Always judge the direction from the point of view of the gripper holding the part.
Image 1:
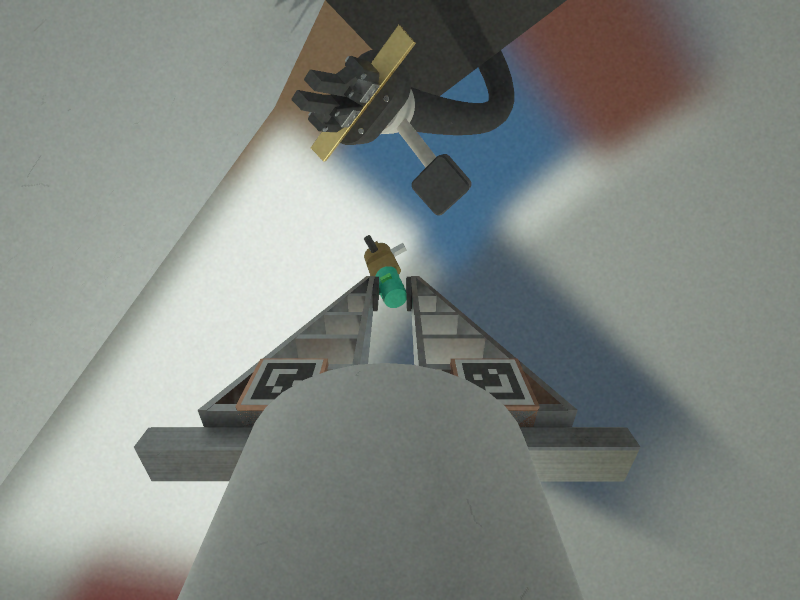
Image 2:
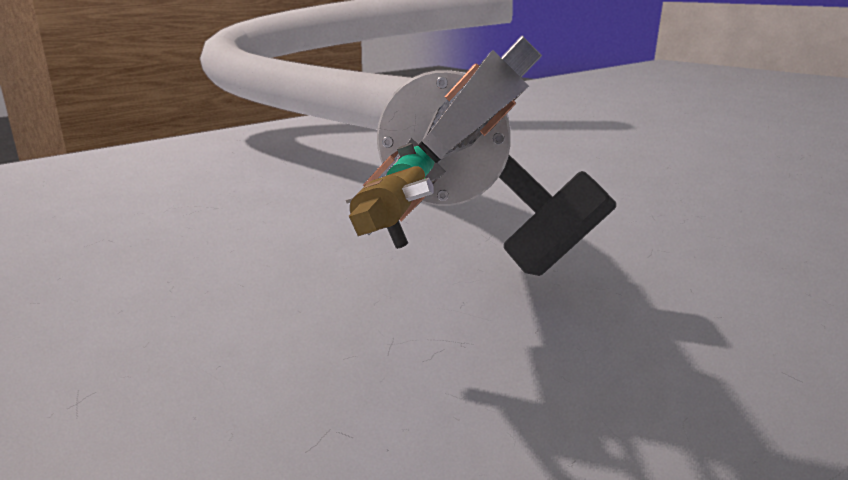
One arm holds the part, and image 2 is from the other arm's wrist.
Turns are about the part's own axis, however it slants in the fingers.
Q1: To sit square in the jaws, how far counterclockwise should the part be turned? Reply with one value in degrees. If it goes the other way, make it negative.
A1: -26
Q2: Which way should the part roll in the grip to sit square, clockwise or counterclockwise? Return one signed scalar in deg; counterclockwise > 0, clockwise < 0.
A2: -26
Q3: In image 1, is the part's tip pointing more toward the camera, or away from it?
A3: Away
